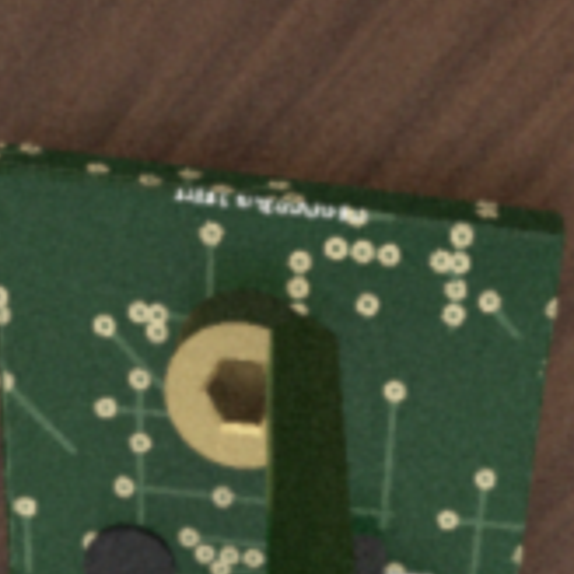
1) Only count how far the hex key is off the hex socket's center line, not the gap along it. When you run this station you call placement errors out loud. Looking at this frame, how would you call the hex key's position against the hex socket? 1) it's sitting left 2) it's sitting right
2
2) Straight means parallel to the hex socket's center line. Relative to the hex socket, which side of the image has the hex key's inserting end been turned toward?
Left
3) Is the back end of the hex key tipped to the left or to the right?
right
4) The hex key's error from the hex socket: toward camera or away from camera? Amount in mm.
Toward camera, 10.7 mm.
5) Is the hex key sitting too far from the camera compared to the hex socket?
No
